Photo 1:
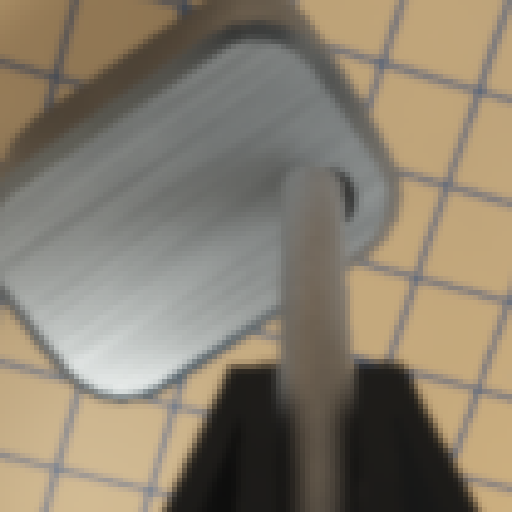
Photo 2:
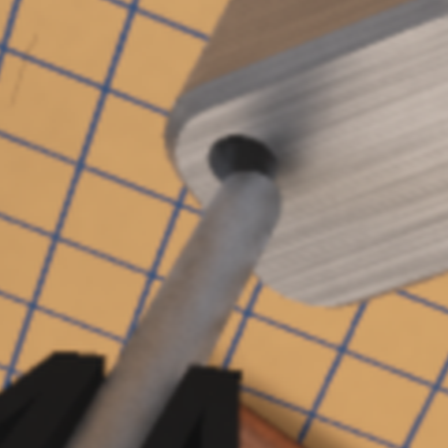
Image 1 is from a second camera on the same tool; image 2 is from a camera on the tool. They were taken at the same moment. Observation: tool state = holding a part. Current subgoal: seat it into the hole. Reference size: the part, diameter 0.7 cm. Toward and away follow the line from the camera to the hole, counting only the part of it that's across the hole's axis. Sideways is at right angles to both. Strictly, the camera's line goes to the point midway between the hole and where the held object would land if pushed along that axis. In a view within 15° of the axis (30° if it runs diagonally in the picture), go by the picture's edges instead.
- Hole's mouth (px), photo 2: x=242, y=163
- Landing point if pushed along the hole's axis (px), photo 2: x=258, y=182

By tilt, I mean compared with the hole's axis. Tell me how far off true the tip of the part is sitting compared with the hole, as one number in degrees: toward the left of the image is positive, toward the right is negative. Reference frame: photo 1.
-7°

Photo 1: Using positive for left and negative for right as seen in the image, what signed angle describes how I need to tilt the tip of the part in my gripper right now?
7°
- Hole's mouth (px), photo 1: x=324, y=200
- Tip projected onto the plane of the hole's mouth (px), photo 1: x=309, y=182
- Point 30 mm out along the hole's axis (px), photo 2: x=145, y=373
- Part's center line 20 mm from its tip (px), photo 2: x=202, y=288
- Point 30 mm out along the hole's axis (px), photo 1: x=348, y=283
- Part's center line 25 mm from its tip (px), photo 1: x=314, y=320

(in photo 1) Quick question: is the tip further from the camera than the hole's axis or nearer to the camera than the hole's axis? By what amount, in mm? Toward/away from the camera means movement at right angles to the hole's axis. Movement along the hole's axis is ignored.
2.5 mm nearer

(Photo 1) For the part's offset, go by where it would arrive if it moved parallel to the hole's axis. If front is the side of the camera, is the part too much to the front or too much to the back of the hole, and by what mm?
Too much to the front, 2.5 mm.
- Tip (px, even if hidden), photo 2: x=250, y=199

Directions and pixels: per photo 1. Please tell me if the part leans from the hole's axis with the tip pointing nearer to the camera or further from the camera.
Nearer
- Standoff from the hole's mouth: 2.8 mm
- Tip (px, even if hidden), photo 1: x=311, y=188

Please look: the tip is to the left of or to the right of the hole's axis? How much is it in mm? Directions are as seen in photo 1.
1.1 mm left
